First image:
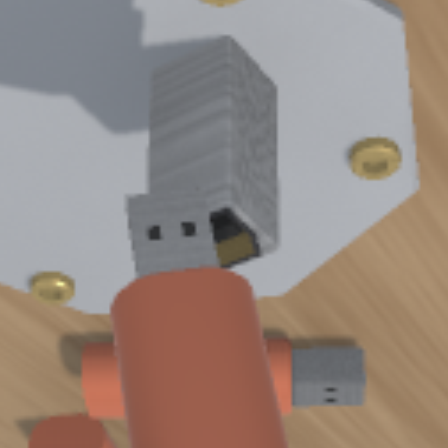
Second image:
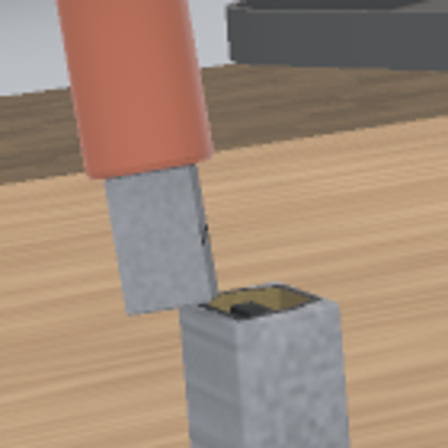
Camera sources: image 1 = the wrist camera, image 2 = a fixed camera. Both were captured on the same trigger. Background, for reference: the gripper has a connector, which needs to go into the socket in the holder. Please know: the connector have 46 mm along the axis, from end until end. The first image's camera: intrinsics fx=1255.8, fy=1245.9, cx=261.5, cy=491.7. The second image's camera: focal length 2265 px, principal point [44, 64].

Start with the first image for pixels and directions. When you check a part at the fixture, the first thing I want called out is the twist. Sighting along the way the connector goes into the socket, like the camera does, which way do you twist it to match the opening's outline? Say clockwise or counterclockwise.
counterclockwise
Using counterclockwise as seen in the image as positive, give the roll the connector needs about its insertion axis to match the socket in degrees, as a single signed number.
34
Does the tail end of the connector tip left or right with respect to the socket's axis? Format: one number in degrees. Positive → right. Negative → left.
9
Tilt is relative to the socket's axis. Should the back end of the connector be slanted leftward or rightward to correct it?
It should be slanted leftward.
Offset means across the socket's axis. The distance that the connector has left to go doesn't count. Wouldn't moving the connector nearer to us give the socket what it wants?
No
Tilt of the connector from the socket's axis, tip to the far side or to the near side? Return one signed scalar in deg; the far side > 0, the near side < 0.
7
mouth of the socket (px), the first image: [212, 244]
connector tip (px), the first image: [165, 214]
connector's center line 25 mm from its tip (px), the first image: [201, 407]
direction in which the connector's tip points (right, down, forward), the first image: [-0.18, -0.85, 0.50]
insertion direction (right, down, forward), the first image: [-0.01, -0.91, 0.41]
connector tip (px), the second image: [174, 306]
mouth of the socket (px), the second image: [257, 301]
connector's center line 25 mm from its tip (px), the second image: [126, 23]
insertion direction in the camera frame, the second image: [0.09, 0.99, 0.13]
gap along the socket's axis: 1.1 mm
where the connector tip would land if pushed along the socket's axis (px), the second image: [175, 318]
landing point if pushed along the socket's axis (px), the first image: [165, 206]
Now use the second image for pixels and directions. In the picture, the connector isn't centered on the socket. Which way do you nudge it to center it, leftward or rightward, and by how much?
Rightward, 7.3 mm
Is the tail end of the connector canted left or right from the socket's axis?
left
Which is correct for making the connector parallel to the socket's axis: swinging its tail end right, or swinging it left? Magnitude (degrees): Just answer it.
right, 5 degrees
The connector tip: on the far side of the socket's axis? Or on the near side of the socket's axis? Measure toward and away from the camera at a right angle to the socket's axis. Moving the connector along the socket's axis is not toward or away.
near side
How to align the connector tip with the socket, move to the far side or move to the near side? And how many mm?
far side, 4.1 mm
